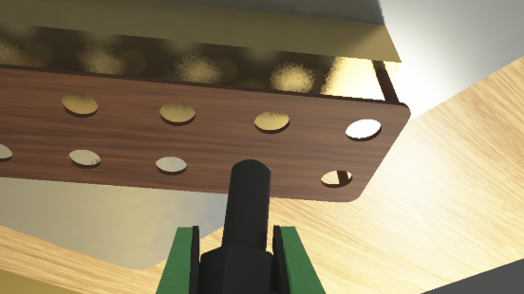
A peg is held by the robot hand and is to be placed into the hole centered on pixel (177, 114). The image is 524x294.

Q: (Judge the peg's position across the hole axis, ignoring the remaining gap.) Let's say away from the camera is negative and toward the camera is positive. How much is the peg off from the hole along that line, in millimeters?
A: +20 mm

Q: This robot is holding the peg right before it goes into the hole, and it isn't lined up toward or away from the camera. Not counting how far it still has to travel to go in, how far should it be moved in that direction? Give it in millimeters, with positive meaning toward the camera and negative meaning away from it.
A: -20 mm

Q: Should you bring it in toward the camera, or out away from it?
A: Out away from it

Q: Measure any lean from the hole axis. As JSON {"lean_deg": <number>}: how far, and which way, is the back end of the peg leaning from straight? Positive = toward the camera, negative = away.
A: {"lean_deg": -1.8}

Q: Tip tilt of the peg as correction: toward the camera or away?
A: As correction, the tip should be tilted 1.8° away from the camera.

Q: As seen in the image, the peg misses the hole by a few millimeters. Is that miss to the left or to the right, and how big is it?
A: To the right, 25 mm

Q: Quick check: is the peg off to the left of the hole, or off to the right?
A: It's off to the right.

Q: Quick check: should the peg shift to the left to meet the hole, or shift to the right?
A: It should shift to the left.

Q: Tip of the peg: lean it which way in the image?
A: Left
